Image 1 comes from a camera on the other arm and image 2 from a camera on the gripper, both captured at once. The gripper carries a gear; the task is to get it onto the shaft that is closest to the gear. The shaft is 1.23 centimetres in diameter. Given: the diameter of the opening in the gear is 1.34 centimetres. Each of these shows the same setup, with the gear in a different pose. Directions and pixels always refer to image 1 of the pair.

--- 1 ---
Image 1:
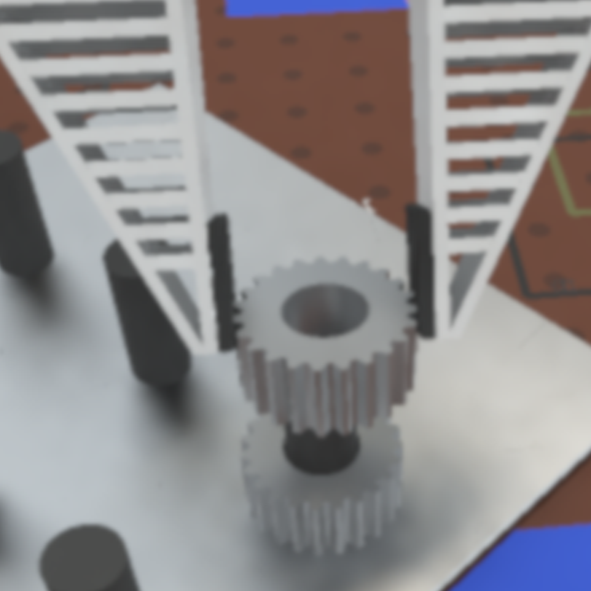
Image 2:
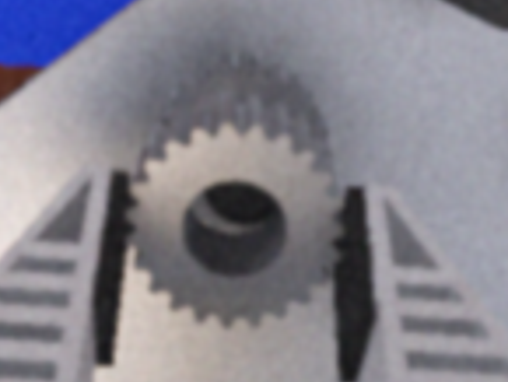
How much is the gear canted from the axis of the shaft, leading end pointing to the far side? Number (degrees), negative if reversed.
-5.5

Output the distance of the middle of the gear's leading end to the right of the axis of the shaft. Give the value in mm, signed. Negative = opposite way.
1.7

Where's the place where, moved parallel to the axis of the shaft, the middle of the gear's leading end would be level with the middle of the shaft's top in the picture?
[328, 385]

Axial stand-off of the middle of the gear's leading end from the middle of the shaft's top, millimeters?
2.4 mm

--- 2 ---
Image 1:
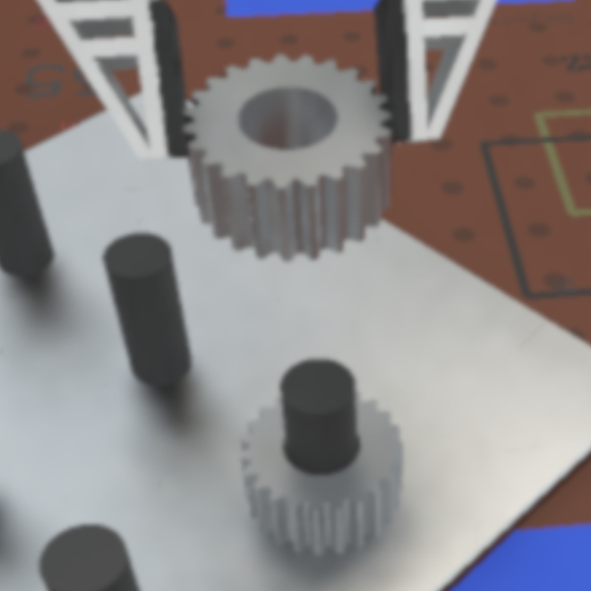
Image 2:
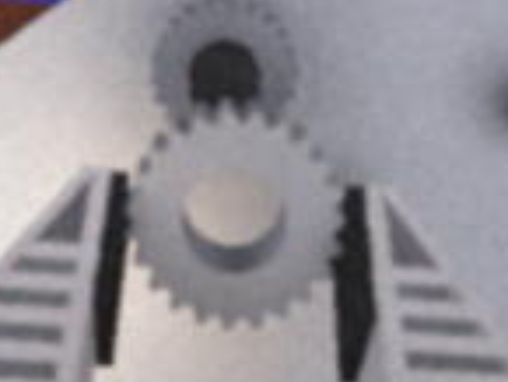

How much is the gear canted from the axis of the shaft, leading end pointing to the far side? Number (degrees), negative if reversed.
3.7

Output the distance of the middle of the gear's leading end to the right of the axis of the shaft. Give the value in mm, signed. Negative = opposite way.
-1.8

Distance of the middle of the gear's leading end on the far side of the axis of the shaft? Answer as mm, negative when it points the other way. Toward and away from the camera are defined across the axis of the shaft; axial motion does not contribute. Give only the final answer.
9.2

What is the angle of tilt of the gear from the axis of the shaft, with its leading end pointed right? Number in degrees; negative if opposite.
-0.2

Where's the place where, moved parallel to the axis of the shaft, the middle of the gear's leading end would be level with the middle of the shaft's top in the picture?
[304, 345]

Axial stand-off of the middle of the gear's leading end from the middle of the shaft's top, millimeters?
30.7 mm

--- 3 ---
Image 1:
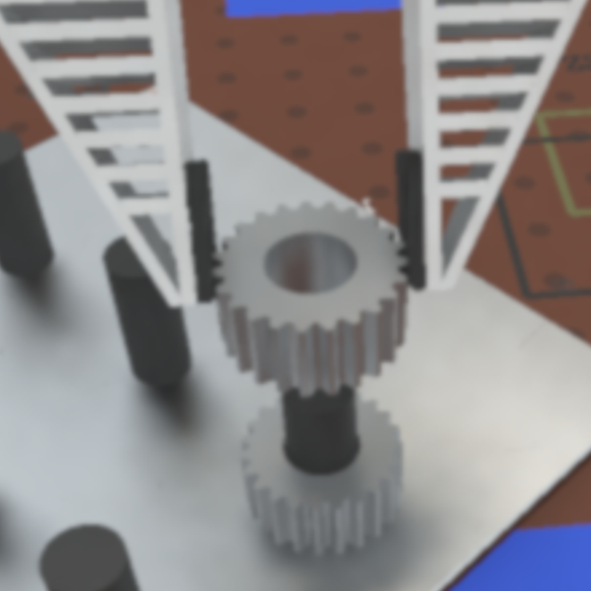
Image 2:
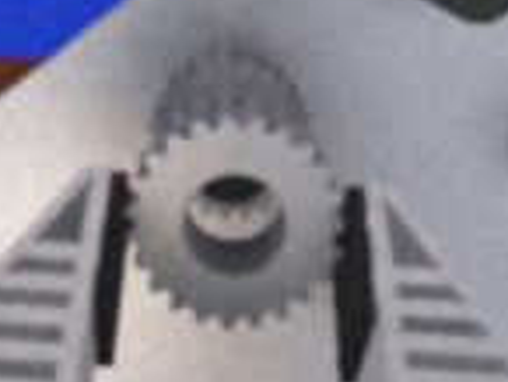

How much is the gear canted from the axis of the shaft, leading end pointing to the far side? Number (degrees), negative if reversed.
0.0

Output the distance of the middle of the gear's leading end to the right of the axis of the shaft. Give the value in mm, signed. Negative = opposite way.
0.0

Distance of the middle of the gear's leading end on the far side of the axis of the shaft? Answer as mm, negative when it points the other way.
0.0

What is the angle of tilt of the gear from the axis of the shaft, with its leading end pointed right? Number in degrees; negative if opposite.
0.0

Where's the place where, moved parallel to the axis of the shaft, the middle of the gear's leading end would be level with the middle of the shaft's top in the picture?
[317, 385]

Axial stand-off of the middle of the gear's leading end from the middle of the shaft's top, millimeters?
12.7 mm
